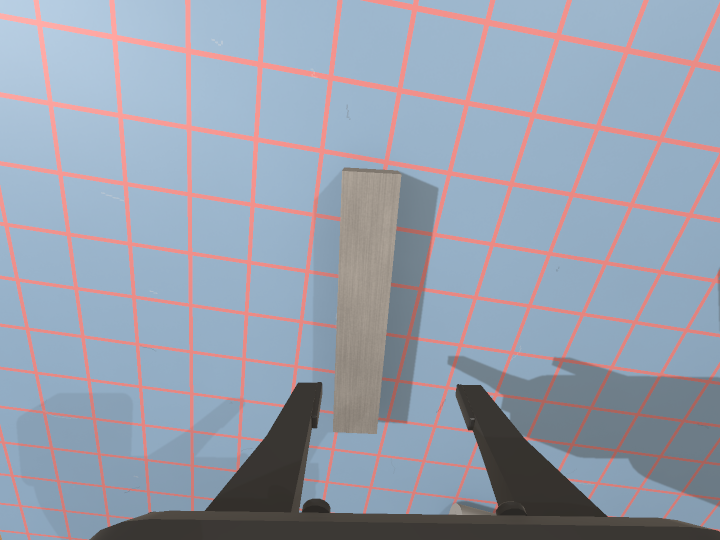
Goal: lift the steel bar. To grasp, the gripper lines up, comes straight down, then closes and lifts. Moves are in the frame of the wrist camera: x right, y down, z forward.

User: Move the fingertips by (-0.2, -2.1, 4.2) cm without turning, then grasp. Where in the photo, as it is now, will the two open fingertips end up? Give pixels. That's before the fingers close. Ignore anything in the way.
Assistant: (327, 308) and (424, 309)

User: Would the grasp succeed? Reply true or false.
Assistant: true
